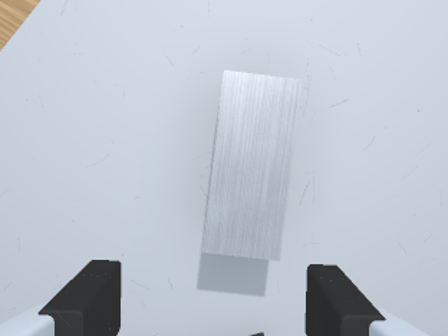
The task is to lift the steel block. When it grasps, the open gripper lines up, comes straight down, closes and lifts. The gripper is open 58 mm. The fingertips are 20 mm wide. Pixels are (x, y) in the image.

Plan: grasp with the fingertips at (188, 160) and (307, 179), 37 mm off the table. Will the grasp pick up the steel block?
Yes.
